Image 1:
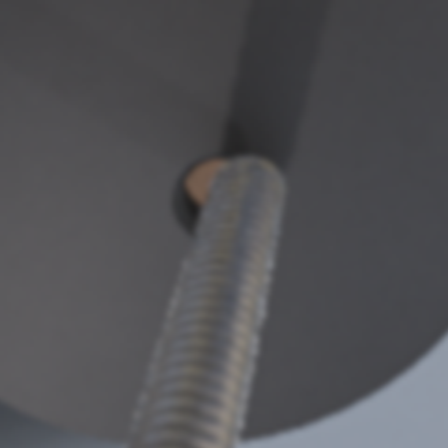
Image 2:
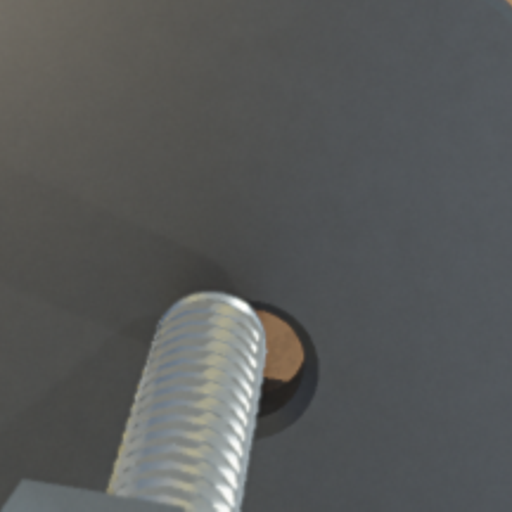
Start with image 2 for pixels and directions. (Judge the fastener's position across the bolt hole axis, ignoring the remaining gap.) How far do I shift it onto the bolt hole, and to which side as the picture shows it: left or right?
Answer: 2.2 mm to the right
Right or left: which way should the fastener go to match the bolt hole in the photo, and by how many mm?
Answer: Right, 2.2 mm
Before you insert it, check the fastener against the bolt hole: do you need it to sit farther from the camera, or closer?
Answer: Farther
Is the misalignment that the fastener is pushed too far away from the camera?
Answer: No
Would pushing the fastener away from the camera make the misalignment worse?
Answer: No
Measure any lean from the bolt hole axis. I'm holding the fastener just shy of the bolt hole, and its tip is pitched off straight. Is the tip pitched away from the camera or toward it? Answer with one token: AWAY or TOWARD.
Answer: TOWARD
